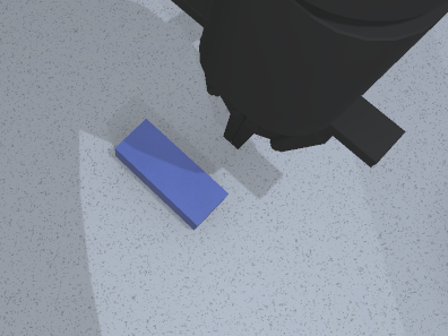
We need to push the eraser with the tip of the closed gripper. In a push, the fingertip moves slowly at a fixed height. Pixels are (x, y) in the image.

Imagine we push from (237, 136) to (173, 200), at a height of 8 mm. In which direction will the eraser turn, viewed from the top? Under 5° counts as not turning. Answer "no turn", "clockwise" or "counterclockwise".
clockwise
